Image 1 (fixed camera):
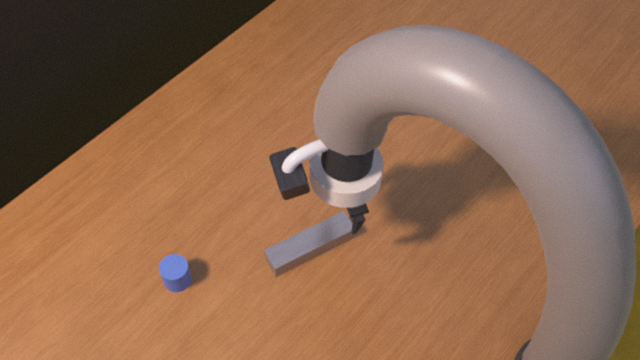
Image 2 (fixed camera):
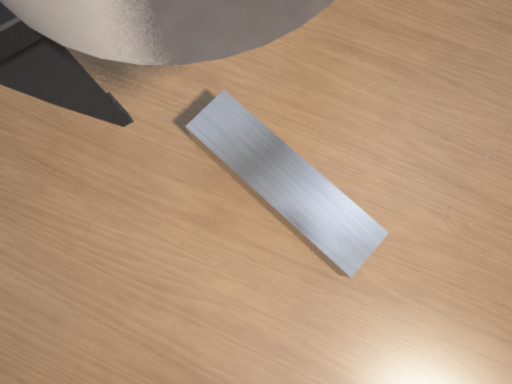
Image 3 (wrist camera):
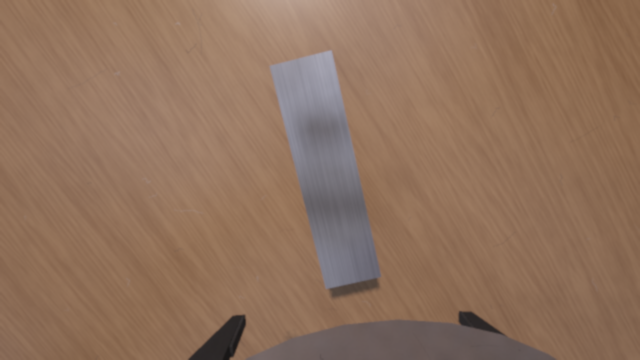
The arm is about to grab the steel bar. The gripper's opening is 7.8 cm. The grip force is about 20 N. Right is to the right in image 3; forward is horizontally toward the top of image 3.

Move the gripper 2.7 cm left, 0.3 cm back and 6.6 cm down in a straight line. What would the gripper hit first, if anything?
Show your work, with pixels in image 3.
Path of the gripper's tip: (351, 317) to (293, 253)
Height above the table: 7.7 cm to 1.1 cm
After 5.8 cm, a finger hits the steel bar at (374, 257).
Answer: The steel bar
